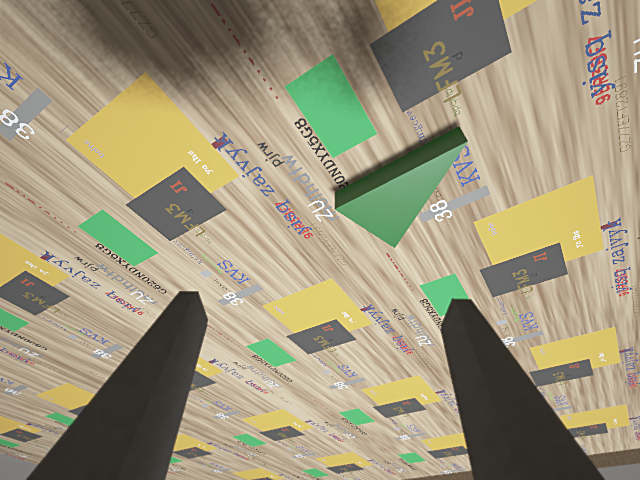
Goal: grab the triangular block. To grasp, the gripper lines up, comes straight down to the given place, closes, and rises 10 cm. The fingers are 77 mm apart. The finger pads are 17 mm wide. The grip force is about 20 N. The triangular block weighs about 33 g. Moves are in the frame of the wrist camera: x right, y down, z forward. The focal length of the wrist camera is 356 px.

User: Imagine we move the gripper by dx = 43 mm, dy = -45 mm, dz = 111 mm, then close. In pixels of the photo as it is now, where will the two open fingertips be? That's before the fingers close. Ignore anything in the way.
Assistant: (329, 201) and (452, 203)

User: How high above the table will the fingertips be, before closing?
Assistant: 10 mm

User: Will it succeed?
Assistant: Yes.
